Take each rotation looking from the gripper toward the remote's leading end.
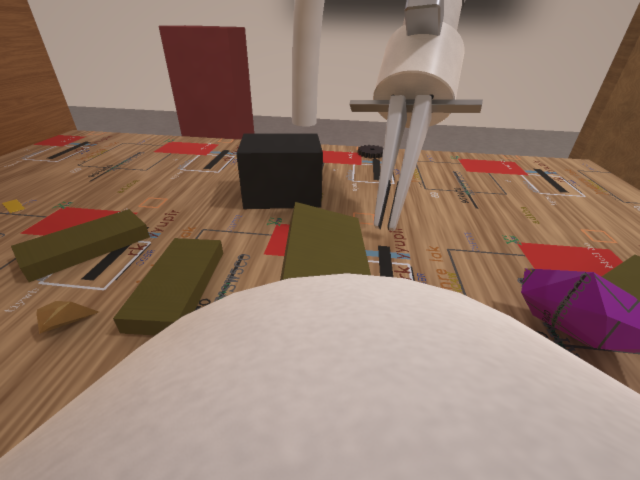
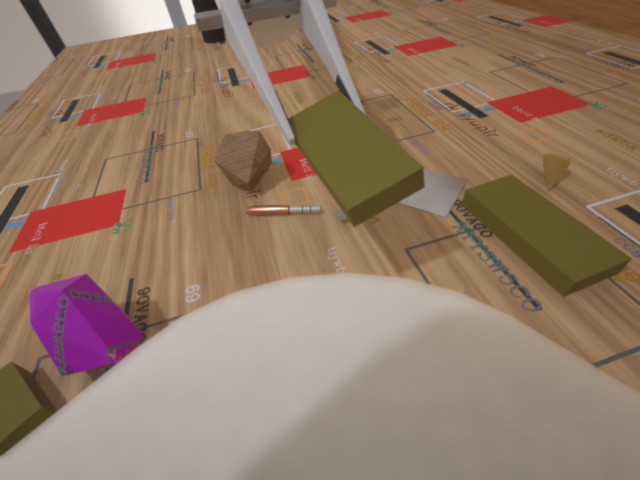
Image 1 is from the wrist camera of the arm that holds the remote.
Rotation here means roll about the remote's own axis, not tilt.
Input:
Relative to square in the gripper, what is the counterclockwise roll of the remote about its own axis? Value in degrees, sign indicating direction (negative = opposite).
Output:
-16
